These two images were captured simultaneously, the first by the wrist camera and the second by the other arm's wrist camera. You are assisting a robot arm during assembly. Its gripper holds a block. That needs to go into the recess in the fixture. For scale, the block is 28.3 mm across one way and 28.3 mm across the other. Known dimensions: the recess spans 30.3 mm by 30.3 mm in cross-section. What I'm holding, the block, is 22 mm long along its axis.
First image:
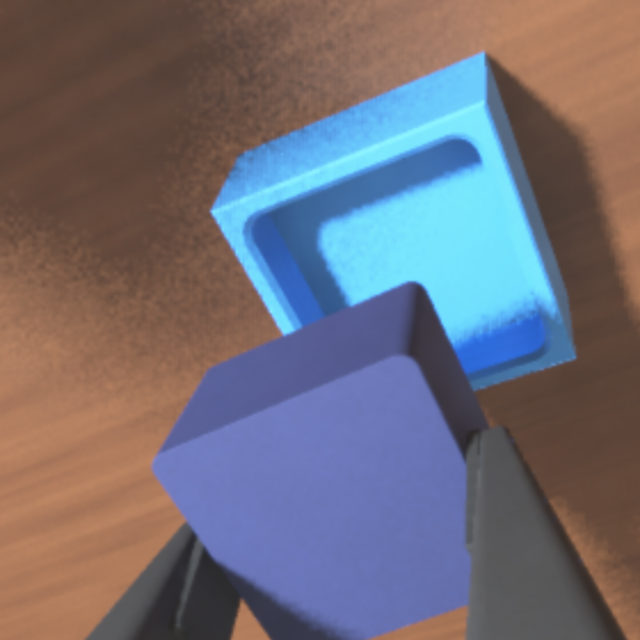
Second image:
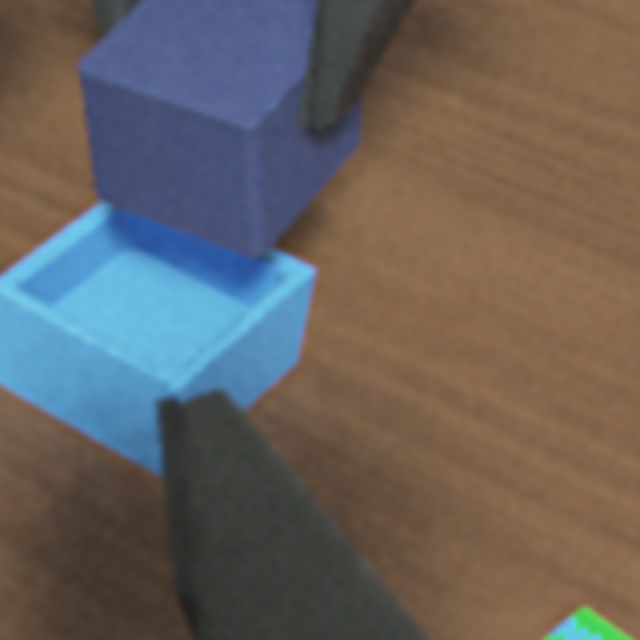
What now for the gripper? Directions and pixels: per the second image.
Tilt the block's tail end 9 deg right and 6 deg away from the camera, pivoting on its leading end. Turn it 2 deg clockwise, as seen from its tail end. Shift the block 9 mm left and 2 mm towards the camera. Then push it straight in.

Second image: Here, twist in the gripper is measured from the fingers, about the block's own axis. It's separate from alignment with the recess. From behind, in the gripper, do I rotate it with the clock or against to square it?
with

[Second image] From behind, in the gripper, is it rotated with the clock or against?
against
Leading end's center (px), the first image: (363, 429)
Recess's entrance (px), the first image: (403, 290)
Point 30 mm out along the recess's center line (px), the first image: (386, 428)
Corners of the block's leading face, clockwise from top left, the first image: (199, 371), (420, 275), (515, 482), (315, 557)
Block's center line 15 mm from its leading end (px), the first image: (350, 491)
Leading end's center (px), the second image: (227, 169)
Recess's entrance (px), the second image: (153, 276)
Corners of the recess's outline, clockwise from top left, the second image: (14, 283), (134, 193), (290, 269), (173, 369)
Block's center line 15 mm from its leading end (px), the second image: (222, 80)
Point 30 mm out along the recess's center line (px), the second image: (170, 101)
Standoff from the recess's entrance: 19 mm
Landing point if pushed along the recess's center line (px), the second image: (213, 275)
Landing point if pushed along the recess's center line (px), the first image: (376, 346)
